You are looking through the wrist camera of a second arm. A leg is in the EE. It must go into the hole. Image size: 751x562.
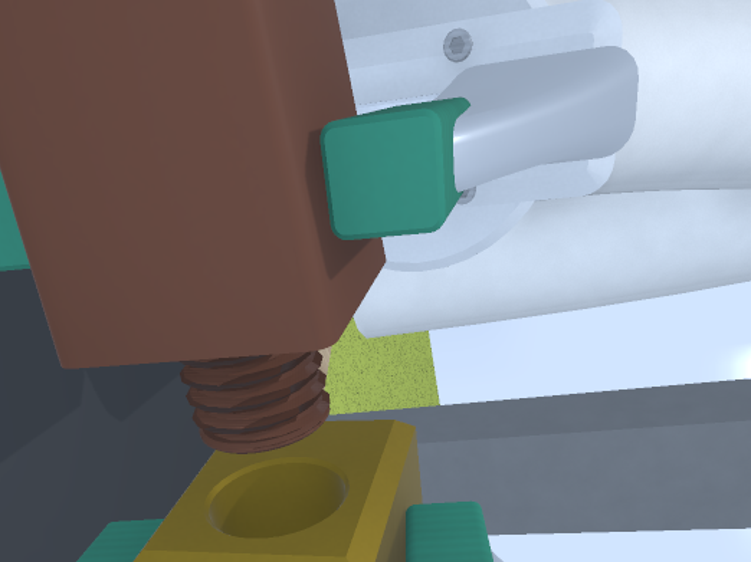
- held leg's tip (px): (265, 422)
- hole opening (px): (276, 494)
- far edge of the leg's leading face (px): (260, 398)
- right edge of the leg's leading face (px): (326, 408)
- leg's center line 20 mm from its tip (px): (222, 247)
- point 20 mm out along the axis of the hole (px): (240, 337)
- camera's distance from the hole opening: 8.6 cm
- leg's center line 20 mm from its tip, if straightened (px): (227, 246)
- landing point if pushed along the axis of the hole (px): (280, 486)
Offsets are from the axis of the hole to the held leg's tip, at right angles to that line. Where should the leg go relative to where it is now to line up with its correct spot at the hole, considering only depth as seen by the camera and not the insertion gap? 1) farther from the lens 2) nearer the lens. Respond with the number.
2
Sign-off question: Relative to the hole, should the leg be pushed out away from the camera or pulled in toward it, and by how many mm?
In toward the camera, 1.5 mm
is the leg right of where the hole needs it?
yes
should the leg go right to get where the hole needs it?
no
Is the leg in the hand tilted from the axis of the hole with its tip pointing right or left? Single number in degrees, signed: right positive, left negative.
1
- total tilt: 1 deg
